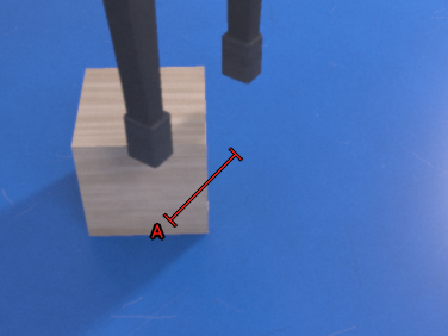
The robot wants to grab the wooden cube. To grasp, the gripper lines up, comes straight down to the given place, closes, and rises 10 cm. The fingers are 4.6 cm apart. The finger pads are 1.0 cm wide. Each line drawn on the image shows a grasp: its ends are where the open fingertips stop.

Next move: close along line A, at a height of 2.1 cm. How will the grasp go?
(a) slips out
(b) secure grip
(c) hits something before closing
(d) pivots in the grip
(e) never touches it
a
